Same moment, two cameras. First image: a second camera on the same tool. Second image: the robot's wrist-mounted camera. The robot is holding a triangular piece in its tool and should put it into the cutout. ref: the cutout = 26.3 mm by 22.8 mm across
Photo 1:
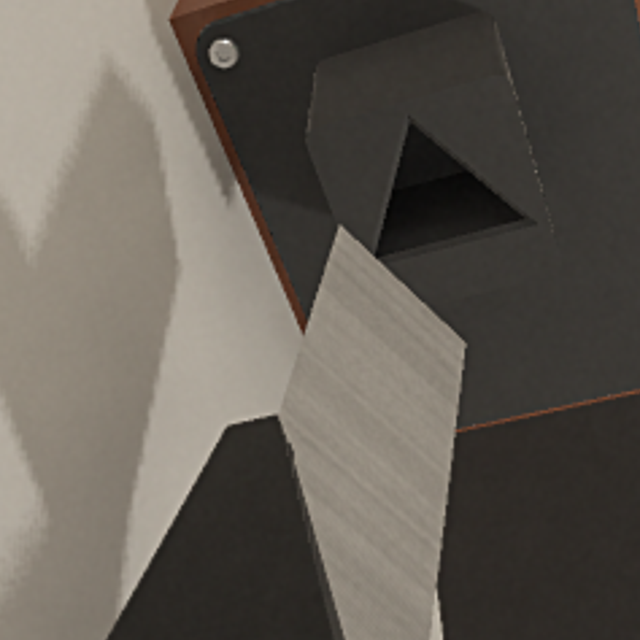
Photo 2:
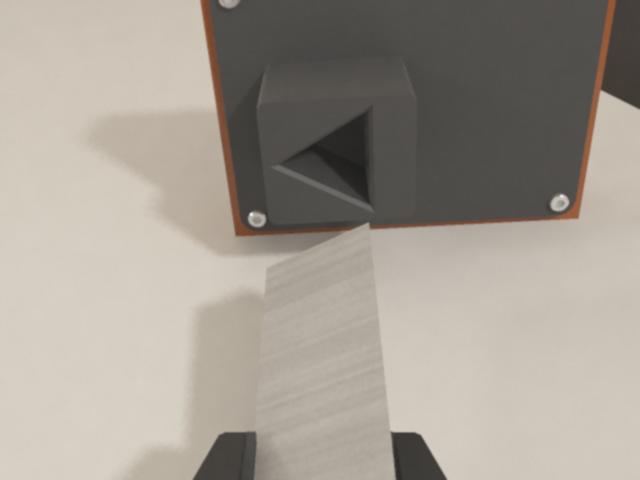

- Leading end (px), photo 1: (366, 311)
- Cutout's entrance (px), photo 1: (436, 204)
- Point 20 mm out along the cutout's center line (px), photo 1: (441, 270)
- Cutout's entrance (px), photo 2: (339, 163)
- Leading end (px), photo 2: (332, 267)
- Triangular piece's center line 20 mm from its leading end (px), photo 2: (335, 336)
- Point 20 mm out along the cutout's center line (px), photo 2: (341, 202)
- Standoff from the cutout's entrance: 30 mm
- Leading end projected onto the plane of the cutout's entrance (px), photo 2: (330, 201)
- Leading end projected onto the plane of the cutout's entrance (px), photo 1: (369, 207)
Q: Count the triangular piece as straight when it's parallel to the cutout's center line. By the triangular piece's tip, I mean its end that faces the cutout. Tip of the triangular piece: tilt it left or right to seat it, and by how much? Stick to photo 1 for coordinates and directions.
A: Left by 8°
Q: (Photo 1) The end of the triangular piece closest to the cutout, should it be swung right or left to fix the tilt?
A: It should be swung left.
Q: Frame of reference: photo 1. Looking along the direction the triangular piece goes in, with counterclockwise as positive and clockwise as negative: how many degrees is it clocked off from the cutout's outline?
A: -3°
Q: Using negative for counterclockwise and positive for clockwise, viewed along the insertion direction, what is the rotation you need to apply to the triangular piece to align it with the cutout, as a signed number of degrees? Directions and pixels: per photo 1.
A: -3°
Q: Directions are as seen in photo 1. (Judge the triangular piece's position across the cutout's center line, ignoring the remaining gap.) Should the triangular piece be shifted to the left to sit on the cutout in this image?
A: No
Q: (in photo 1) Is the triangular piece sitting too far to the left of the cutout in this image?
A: Yes
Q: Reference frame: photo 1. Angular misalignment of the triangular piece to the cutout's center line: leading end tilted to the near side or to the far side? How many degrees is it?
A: 2 degrees to the near side
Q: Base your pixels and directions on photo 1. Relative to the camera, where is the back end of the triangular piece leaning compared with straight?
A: Away from the camera
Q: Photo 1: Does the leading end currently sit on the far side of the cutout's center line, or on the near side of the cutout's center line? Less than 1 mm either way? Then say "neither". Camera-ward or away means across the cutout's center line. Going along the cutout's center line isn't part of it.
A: neither
